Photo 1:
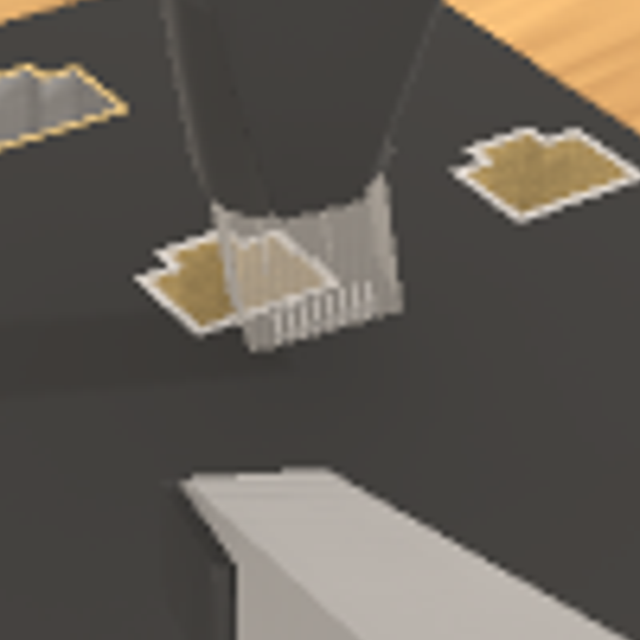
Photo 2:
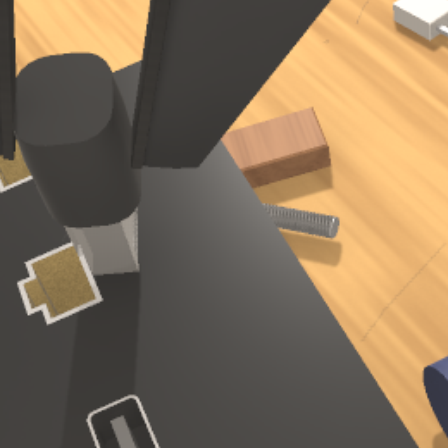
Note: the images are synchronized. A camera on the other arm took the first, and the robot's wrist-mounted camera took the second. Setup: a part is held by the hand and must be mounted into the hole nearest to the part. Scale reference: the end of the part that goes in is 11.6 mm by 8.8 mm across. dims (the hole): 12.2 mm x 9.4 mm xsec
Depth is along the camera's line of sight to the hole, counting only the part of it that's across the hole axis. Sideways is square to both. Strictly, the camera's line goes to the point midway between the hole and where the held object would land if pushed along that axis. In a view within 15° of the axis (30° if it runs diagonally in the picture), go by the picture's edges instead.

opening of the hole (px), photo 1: [239, 281]
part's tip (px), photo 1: [315, 305]
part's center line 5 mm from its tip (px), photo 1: [307, 256]
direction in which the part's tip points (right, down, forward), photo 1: [0.18, 0.72, 0.67]
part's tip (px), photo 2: [115, 238]
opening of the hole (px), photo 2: [62, 280]
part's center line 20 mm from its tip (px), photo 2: [86, 163]
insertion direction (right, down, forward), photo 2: [0.25, 0.59, 0.77]
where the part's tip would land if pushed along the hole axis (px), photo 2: [122, 255]
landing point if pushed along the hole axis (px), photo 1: [310, 346]
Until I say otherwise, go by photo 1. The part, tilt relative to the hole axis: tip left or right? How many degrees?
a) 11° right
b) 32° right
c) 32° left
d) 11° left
a
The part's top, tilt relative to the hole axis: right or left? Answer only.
left
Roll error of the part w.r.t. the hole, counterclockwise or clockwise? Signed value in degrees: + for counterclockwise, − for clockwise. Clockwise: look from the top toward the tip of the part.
-21
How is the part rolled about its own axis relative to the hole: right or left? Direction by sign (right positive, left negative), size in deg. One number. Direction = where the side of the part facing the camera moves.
-21
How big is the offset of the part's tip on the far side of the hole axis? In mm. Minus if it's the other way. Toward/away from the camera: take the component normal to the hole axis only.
-8
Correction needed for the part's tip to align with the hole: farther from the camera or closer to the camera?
farther
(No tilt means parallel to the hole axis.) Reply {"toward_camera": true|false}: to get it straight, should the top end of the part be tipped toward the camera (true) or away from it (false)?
{"toward_camera": false}
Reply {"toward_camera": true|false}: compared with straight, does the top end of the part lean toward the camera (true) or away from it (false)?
{"toward_camera": true}
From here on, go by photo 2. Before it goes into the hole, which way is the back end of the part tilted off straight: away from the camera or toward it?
The back end is tilted 15° toward the camera.
